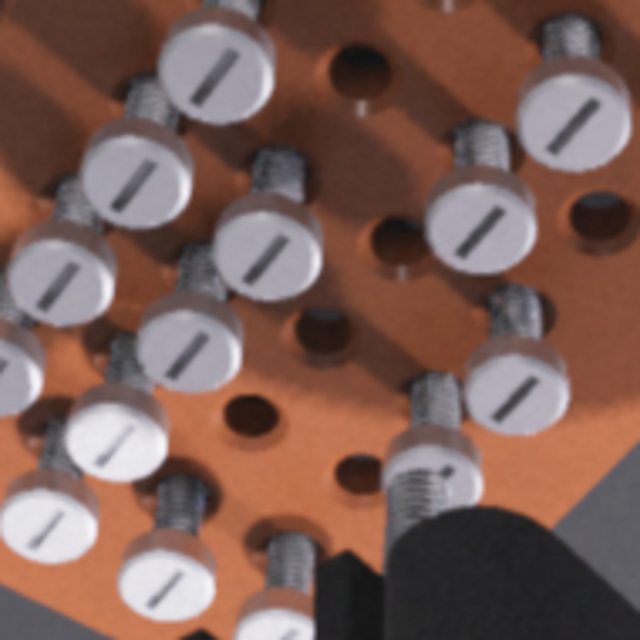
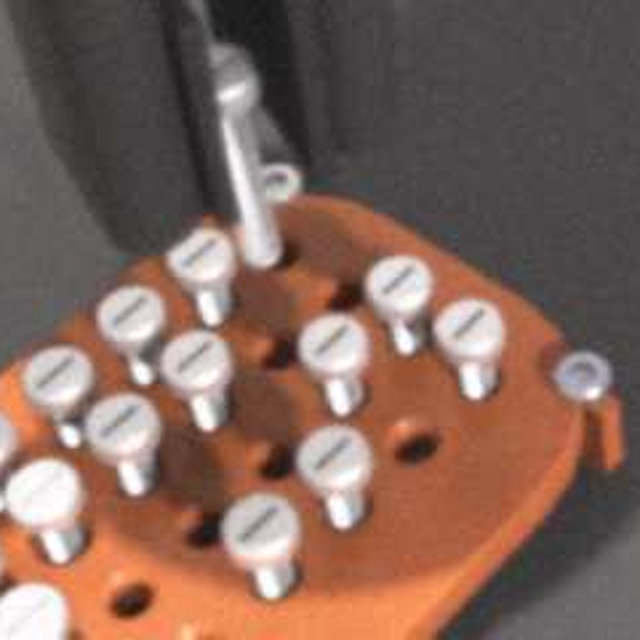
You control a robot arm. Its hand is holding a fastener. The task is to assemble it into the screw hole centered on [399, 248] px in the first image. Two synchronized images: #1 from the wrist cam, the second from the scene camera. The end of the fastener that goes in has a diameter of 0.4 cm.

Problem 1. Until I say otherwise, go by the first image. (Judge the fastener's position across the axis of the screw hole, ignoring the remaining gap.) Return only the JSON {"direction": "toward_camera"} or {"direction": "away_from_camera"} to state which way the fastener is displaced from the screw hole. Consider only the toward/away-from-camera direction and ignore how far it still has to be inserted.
{"direction": "toward_camera"}

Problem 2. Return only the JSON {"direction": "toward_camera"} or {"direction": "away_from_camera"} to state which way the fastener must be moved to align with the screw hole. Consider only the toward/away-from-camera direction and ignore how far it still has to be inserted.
{"direction": "away_from_camera"}

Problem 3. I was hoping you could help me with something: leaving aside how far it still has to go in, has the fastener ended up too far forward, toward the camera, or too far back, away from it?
forward

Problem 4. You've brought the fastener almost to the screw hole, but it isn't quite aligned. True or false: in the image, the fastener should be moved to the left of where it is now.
True

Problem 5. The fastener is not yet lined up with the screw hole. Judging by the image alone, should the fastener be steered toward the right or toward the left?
Toward the left
